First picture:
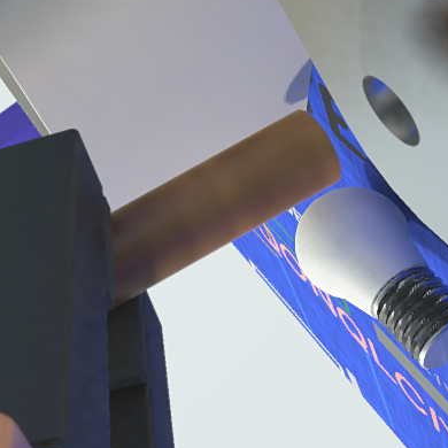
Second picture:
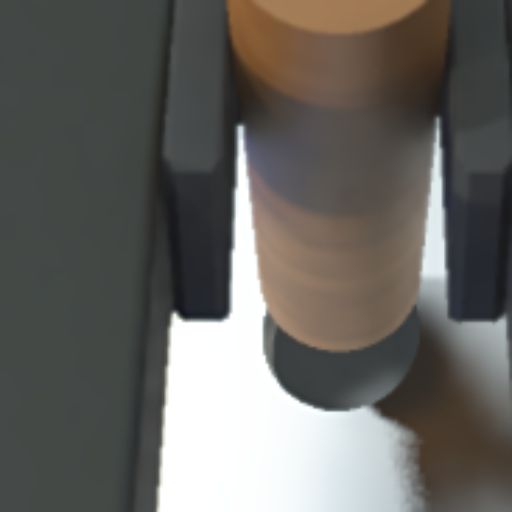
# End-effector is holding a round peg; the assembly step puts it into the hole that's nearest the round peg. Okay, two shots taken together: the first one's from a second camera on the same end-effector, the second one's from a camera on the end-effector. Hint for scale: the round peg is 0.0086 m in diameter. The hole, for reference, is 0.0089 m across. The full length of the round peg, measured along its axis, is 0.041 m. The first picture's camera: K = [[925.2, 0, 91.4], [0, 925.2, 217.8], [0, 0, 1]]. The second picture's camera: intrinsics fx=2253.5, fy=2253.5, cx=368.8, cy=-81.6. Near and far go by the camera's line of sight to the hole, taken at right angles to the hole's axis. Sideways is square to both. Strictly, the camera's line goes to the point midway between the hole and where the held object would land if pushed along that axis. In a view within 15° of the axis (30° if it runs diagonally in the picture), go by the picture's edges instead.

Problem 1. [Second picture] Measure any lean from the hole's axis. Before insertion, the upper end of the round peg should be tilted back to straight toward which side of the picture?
Left
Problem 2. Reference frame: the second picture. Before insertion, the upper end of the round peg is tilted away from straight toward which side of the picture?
Right
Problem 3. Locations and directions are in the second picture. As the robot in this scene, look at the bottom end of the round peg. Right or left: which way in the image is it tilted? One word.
left
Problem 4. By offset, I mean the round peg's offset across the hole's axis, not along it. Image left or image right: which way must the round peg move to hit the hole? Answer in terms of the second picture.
Image left
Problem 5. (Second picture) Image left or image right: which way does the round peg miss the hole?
Image right
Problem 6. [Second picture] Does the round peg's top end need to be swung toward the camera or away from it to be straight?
The top end needs to be swung away from the camera.
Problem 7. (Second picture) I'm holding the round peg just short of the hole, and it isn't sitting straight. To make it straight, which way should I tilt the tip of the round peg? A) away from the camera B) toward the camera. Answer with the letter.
B
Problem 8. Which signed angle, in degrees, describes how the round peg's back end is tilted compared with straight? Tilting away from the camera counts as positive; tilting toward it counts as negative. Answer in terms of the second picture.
-4°
